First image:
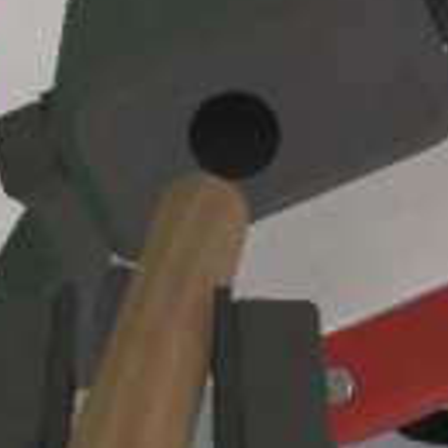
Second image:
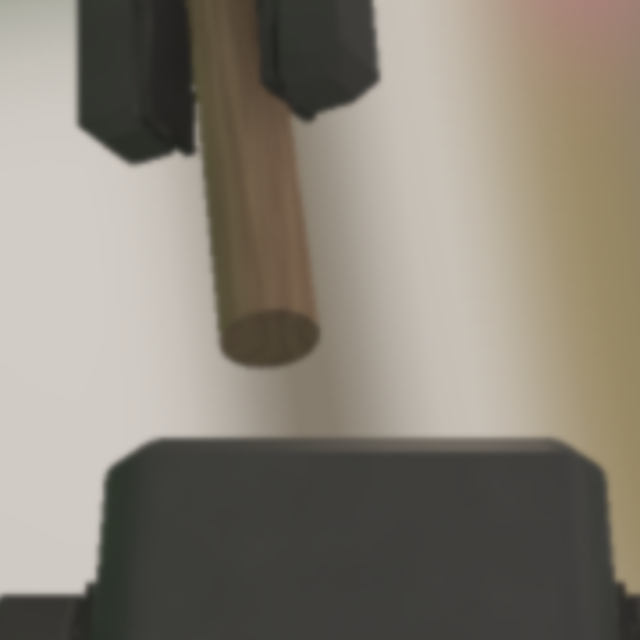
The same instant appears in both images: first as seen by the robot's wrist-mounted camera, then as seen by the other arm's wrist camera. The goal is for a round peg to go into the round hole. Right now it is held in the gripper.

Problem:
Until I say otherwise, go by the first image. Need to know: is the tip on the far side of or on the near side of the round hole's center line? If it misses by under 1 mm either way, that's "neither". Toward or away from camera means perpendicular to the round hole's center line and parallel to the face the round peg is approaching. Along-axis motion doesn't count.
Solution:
far side

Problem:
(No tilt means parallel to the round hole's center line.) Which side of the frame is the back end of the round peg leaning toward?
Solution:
Left

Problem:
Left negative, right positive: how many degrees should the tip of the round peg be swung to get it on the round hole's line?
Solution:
-8°

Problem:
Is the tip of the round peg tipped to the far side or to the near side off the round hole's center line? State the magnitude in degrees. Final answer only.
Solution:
far side, 1 degree

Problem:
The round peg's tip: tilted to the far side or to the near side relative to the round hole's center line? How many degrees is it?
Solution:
far side, 1 degree

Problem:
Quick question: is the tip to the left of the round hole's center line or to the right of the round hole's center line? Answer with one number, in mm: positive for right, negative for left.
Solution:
-3.4

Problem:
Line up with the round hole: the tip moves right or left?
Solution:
right

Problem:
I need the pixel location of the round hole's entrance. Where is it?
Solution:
(234, 135)

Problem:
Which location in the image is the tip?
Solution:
(203, 217)

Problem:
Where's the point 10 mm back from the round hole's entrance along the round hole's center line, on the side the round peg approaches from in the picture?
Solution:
(237, 173)

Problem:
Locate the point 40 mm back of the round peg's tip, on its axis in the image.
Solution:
(137, 425)

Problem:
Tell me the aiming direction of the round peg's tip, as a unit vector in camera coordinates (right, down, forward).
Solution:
[0.13, -0.12, 0.98]

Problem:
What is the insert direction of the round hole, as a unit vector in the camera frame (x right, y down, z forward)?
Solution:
[0.00, -0.12, 0.99]

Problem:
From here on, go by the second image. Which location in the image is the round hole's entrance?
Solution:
(321, 482)

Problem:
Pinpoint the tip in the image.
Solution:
(269, 339)

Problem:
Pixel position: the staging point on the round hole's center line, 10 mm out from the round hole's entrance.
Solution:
(322, 370)

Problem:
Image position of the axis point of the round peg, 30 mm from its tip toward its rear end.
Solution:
(238, 65)

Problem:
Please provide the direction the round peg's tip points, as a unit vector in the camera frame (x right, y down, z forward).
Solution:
[0.12, 0.70, -0.70]

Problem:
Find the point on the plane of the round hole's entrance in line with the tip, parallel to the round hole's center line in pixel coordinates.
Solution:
(265, 470)

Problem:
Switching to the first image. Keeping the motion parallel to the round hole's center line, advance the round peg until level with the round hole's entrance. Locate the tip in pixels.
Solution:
(201, 171)

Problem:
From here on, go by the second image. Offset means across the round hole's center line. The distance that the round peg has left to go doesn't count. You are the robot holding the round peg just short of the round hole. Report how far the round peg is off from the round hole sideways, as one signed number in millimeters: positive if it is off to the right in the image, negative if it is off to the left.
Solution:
-4.4 mm
